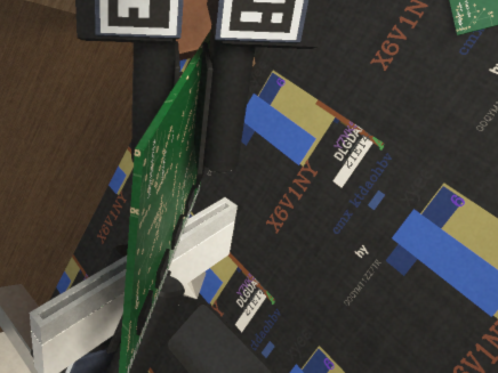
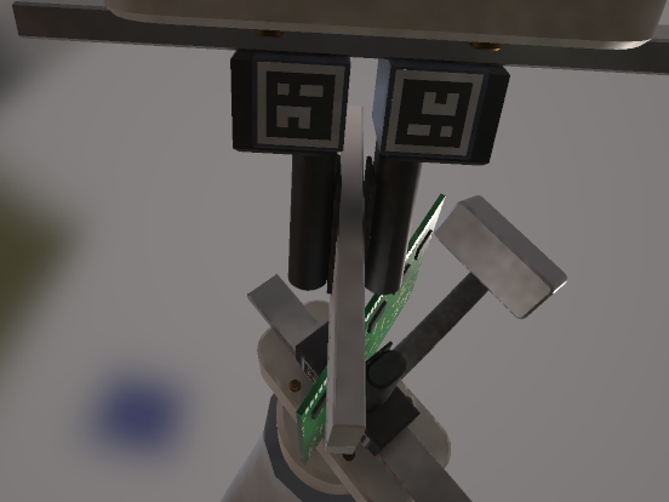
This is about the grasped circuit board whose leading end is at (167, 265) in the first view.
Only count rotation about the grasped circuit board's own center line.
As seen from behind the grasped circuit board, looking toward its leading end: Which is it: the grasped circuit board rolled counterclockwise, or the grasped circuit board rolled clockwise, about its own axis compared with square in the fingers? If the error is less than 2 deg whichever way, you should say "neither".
clockwise
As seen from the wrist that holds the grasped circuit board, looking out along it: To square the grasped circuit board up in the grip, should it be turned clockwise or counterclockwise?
counterclockwise
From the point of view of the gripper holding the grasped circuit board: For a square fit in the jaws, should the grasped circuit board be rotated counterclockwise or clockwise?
counterclockwise
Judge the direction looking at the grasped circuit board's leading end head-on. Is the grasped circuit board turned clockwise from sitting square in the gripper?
no
